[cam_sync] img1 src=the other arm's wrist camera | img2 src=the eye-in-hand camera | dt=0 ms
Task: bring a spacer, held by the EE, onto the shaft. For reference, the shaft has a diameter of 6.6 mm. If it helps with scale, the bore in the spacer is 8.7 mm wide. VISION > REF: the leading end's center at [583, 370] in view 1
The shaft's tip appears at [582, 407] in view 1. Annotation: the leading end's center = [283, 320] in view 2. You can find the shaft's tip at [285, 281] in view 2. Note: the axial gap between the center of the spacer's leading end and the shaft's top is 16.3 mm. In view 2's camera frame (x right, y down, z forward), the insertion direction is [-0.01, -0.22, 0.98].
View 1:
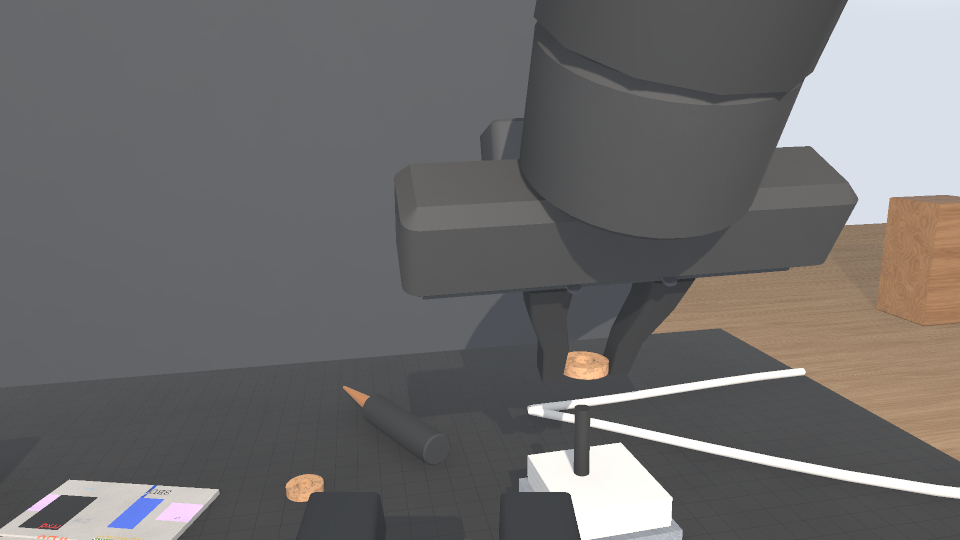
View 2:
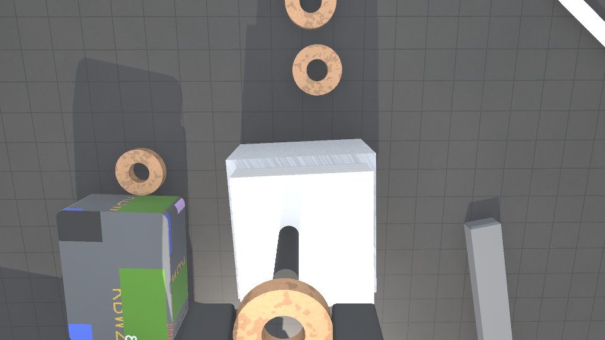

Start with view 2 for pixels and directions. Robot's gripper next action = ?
It's lined up and straight, so slide it straight on.
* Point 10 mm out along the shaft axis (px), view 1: [582, 385]
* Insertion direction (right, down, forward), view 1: [0.02, 0.98, 0.22]
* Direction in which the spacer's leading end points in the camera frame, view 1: [0.00, 0.98, 0.21]
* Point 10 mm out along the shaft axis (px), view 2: [284, 303]
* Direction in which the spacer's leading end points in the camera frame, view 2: [-0.04, -0.22, 0.97]
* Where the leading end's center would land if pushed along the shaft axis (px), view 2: [286, 281]
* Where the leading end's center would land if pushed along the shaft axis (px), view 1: [582, 407]
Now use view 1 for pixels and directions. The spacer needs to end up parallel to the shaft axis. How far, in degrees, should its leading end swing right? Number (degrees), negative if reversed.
1.4
